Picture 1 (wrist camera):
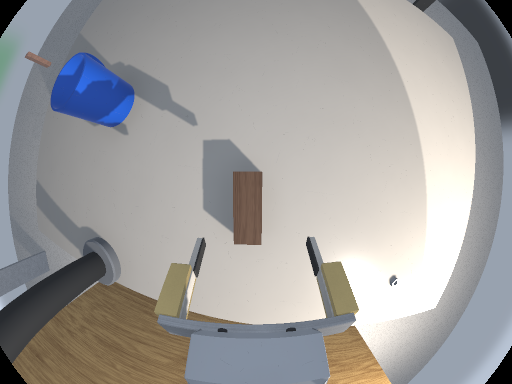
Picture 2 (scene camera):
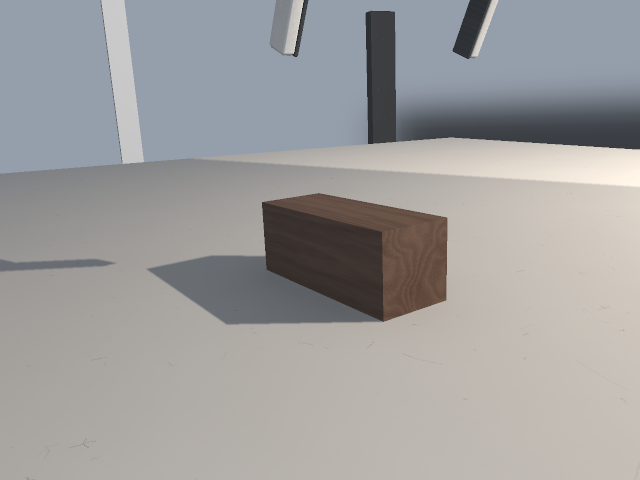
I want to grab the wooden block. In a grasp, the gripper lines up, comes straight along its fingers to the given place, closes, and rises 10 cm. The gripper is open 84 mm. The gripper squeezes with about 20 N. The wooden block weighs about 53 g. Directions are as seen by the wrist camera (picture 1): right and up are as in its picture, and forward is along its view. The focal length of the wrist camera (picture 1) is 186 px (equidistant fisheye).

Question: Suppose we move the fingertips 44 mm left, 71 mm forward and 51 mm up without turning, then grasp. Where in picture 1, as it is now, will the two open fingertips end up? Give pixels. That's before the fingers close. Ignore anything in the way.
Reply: (185, 183) and (253, 182)

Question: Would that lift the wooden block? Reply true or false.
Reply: false

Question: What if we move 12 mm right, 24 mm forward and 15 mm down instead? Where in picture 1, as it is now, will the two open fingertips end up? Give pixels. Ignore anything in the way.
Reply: (224, 250) and (311, 248)

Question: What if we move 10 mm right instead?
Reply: (216, 241) and (317, 239)

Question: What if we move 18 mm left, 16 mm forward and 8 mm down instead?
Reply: (192, 243) and (282, 244)

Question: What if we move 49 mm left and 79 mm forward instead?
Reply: (185, 223) and (250, 224)
